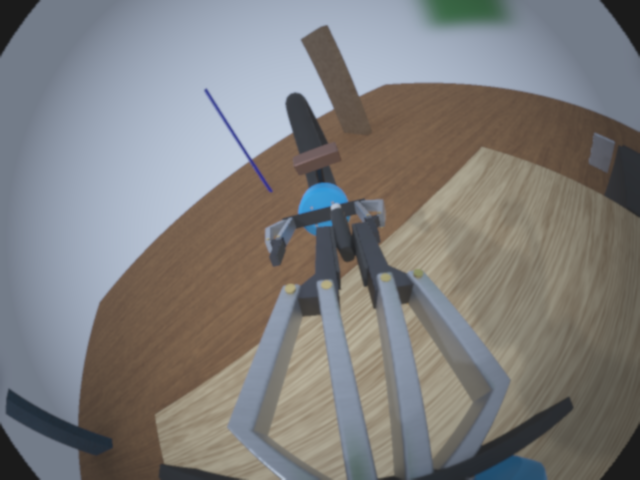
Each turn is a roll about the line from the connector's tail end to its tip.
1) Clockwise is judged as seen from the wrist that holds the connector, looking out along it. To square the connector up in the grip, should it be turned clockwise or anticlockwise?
clockwise
